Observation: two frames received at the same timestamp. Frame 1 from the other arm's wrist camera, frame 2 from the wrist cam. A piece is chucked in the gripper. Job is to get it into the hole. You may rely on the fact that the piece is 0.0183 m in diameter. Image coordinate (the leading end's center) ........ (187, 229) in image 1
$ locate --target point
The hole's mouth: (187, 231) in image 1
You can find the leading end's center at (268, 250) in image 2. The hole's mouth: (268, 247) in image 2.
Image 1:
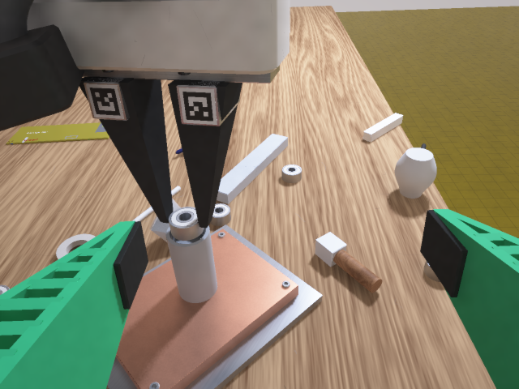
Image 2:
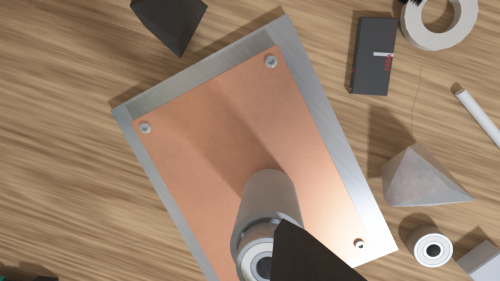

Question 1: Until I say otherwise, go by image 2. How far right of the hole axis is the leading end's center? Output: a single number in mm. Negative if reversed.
0
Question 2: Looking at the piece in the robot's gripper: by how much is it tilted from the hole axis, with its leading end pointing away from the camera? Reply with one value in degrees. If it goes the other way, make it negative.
1
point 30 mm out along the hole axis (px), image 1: (179, 187)
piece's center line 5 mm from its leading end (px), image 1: (186, 222)
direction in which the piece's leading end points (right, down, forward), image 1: [0.06, 0.80, 0.59]
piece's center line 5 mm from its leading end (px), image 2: (268, 259)
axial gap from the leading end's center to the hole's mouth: 2 mm
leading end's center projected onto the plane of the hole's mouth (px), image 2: (268, 248)
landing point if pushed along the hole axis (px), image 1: (188, 231)
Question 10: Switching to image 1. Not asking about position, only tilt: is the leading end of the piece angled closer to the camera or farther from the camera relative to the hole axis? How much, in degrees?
0 degrees
